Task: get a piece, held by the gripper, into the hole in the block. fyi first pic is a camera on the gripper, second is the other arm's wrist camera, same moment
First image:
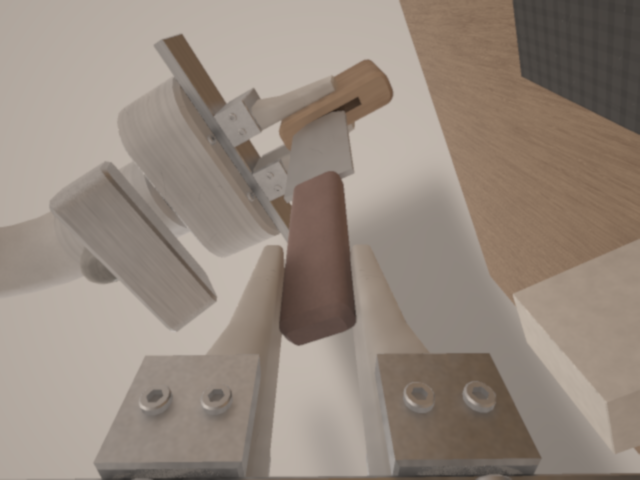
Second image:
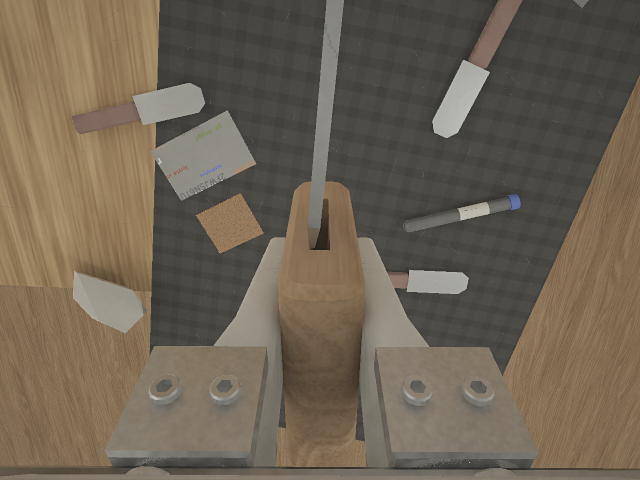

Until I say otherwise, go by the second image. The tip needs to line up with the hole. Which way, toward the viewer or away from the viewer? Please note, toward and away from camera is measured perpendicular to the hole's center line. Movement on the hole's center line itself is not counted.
away
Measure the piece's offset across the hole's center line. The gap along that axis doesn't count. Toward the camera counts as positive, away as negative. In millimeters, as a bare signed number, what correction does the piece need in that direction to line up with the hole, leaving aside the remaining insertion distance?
-6.6
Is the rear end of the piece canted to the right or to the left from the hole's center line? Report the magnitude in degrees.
right, 5.1 degrees
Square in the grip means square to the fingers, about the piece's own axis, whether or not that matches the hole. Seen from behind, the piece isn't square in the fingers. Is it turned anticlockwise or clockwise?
anticlockwise
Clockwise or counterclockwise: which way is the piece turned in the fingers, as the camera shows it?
counterclockwise
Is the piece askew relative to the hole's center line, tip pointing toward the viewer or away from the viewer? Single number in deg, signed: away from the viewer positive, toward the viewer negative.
3.6
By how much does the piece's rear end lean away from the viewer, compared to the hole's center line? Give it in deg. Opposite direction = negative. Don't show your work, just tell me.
-3.6
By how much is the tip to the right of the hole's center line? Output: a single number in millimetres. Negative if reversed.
-1.5
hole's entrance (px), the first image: [333, 114]
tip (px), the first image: [319, 119]
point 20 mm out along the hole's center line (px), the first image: [335, 126]
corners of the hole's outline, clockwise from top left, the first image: [305, 125], [358, 96], [361, 104], [309, 132]
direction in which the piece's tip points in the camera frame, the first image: [0.00, -0.61, 0.80]
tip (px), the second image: [313, 231]
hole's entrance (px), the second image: [320, 220]
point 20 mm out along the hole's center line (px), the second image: [320, 130]
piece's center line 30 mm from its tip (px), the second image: [327, 78]
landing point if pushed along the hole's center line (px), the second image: [313, 234]
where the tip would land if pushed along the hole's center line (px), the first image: [319, 119]
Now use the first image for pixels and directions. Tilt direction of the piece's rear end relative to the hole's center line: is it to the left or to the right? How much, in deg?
left, 0.7 degrees
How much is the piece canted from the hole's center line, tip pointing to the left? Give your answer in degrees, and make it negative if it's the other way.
-0.7
